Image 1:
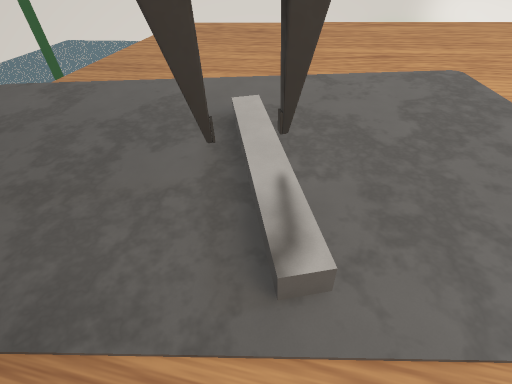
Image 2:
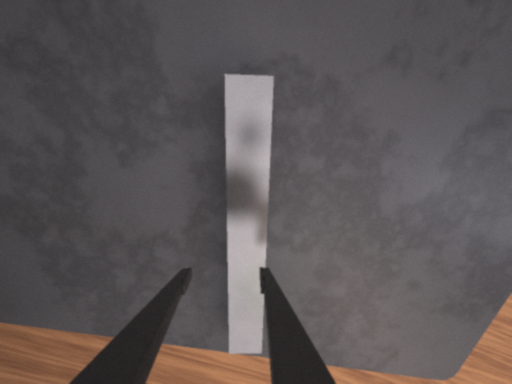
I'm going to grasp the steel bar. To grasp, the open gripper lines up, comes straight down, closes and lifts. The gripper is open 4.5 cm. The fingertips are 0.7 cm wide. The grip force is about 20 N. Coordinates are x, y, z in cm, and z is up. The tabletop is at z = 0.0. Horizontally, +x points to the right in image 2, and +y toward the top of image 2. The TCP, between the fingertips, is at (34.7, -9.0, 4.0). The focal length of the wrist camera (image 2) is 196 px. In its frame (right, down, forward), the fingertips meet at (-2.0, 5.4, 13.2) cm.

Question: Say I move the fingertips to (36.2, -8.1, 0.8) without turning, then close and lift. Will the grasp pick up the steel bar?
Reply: Yes.

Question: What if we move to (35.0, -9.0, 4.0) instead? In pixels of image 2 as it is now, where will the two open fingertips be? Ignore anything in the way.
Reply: (196, 271) and (263, 271)

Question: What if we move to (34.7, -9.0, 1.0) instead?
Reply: (202, 247) and (257, 247)

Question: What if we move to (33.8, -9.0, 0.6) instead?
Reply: (192, 245) and (246, 244)

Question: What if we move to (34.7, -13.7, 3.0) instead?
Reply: (201, 314) and (258, 313)

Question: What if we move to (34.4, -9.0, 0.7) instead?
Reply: (200, 245) and (254, 245)

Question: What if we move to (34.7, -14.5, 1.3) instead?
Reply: (206, 305) and (257, 305)
